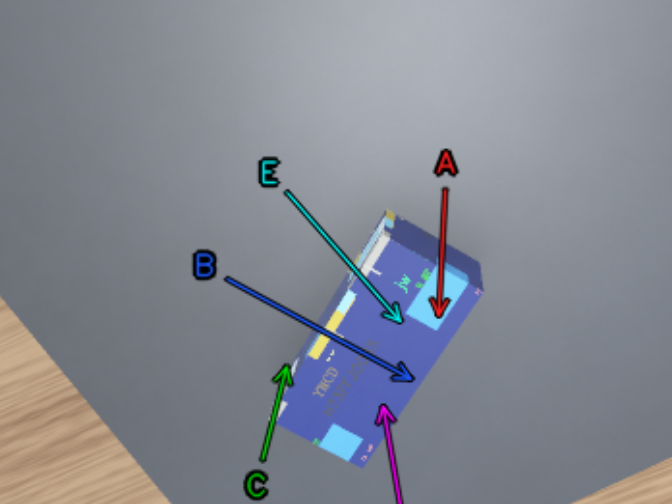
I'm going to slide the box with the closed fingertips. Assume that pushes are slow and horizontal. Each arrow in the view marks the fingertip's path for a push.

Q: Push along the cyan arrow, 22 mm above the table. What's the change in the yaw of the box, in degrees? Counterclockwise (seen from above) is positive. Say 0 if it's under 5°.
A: -33
